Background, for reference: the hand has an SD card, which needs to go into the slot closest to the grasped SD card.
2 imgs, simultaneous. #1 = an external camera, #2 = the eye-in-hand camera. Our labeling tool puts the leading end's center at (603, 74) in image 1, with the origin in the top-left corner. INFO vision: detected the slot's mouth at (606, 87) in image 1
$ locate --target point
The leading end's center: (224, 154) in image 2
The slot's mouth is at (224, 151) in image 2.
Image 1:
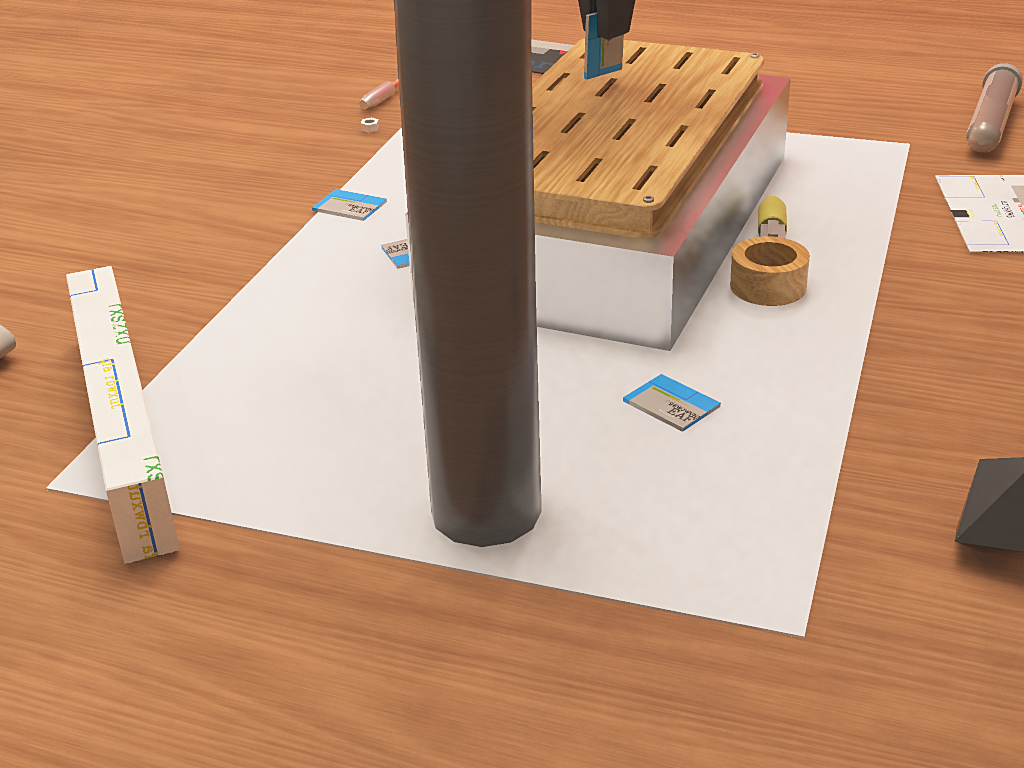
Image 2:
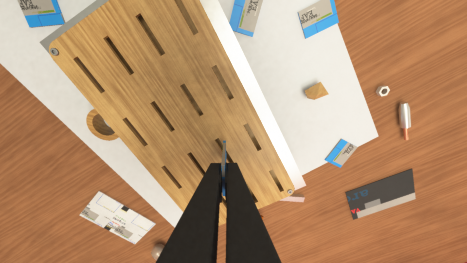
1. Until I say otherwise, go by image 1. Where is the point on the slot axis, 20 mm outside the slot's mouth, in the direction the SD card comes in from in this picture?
(606, 48)
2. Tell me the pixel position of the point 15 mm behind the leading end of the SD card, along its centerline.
(604, 44)
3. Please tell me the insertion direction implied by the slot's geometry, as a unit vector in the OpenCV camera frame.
[0.04, 0.83, 0.55]
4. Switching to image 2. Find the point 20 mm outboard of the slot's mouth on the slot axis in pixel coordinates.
(223, 165)
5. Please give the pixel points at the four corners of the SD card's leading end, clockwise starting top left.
(223, 140), (226, 140), (226, 167), (224, 167)
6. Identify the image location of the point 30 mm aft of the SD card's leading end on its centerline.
(223, 179)
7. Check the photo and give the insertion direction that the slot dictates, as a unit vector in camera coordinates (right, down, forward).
[-0.02, -0.37, 0.93]
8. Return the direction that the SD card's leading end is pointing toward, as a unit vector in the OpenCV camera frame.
[-0.01, -0.42, 0.91]
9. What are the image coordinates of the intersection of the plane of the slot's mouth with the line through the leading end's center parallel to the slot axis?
(225, 149)
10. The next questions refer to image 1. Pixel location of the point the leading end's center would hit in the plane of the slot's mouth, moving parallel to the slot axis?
(603, 87)
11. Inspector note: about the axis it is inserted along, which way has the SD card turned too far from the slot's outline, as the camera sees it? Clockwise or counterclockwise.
clockwise
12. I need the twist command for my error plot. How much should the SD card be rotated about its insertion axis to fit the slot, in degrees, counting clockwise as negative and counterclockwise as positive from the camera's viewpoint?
28.0°
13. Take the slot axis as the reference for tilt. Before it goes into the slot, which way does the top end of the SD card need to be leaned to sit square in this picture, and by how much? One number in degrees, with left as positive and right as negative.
2.3°
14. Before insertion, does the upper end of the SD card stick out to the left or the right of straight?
right
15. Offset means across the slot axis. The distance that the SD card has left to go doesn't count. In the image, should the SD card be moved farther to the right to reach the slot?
Yes
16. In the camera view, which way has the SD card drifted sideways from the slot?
To the left
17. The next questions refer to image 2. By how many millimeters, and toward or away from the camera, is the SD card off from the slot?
1.6 mm toward the camera.
